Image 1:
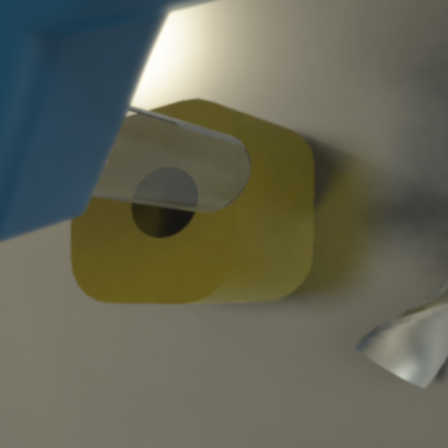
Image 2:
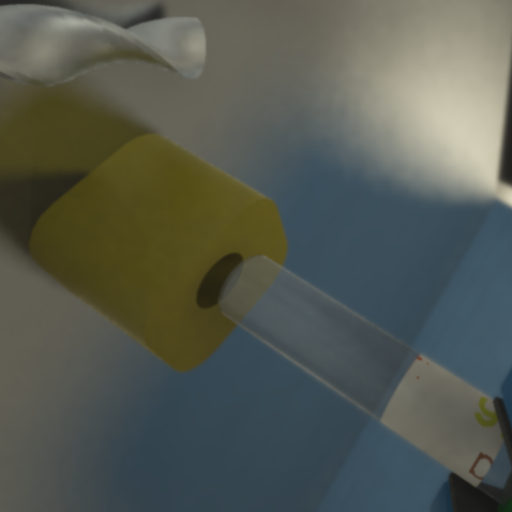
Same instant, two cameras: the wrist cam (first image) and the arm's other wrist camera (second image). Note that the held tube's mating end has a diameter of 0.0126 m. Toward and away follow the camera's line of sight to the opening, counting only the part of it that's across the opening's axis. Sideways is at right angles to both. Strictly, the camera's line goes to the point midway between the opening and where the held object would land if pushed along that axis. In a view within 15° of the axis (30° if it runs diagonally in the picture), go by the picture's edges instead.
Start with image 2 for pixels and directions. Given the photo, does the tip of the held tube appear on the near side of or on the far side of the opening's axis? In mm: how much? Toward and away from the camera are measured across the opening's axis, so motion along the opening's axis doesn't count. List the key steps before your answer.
Image 2: tip at (241, 282), opening at (220, 280)
Image 1: tip at (212, 174), opening at (163, 202)
Let g be the gap along the axis, d the offset away from image 2's camera, and s the offset downward in image 2
s ≈ -1.8 mm
In image 2 it looks 3.2 mm out along the axis: 0.89 g + 0.46 d = 3.2
In image 1 it looks -5.7 mm across the axis (down is positive): 0.47 d - 0.88 s = -5.7
Solving: g = 11.6 mm, d = -15.5 mm
=> 15.5 mm to the near side
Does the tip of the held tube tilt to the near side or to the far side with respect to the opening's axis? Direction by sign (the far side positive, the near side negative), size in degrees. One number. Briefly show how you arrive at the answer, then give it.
Tip at (241, 282)
50 mm back along its center line: (482, 440)
If it were straight, that would be at (482, 440)
The difference has a component of 0.0 px to the near side
At about 0.51 px/mm, that's 0.0 / 0.51 = 0.0 mm
Its tail end leans asin(0.0 / 50) = 0° that way
=> 0
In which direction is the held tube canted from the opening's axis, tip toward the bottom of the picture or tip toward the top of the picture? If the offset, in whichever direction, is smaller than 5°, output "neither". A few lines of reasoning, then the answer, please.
Tip at (241, 282)
50 mm back along its center line: (482, 440)
If it were straight, that would be at (482, 440)
The difference has a component of 0.0 px toward the bottom of the picture
At about 6.52 px/mm, that's 0.0 / 6.52 = 0.0 mm
Its tail end leans asin(0.0 / 50) = 0° that way
=> neither
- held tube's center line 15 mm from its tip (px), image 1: (159, 162)
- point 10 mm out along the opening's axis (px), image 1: (132, 198)
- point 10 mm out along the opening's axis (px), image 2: (256, 304)
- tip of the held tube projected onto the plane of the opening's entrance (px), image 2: (194, 252)
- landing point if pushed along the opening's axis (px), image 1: (246, 181)
